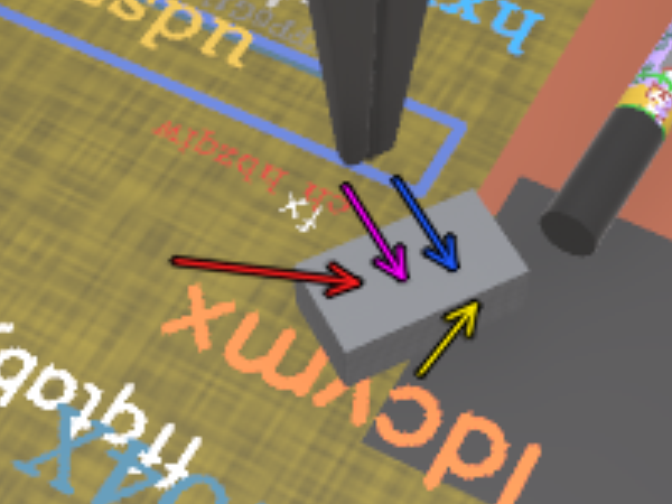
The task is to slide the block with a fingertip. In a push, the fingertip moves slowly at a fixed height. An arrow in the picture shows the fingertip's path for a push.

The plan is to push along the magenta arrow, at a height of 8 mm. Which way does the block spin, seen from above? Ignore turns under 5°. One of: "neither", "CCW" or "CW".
neither
